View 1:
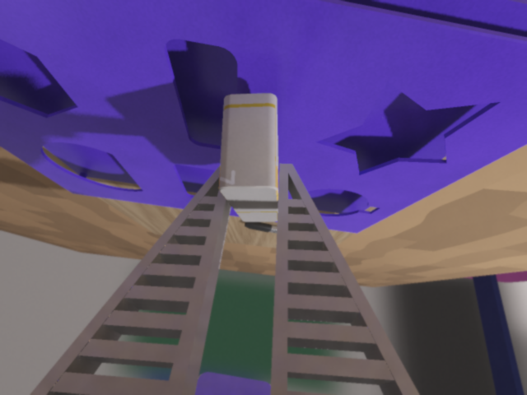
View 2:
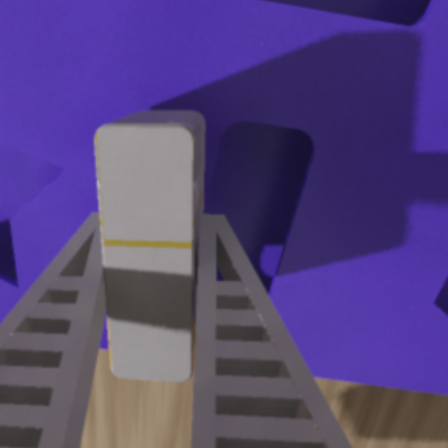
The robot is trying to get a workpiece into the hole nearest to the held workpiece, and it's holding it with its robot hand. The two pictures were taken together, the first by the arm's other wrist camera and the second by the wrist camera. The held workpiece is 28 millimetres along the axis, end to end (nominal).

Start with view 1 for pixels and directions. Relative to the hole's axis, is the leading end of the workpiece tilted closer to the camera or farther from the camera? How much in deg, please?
Closer, 5 deg
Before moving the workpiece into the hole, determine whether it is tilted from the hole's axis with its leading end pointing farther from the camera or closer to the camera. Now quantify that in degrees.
Closer, 5 deg
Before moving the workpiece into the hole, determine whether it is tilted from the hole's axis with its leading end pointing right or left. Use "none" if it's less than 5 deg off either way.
Left
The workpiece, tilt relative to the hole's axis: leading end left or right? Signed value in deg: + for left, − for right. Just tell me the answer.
7
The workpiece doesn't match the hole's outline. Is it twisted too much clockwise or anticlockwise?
anticlockwise
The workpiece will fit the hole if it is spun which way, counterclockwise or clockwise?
clockwise
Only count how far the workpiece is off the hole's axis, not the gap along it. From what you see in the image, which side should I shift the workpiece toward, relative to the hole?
The left
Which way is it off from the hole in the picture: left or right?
Right
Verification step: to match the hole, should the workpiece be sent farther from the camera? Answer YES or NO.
NO
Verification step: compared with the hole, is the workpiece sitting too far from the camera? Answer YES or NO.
YES
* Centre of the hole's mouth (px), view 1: (208, 109)
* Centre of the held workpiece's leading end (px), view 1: (256, 134)
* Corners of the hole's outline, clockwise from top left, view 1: (159, 35), (237, 49), (236, 151), (190, 144)
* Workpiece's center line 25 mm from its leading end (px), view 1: (255, 201)
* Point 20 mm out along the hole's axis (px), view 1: (196, 157)
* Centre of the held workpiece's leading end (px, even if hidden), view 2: (168, 219)
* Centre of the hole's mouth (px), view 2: (244, 234)
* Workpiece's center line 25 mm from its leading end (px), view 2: (150, 261)
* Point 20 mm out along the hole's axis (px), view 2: (256, 277)
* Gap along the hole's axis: 5 mm
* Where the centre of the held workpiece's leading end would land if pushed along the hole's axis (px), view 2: (169, 210)
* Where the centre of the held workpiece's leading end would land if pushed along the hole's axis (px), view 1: (258, 123)
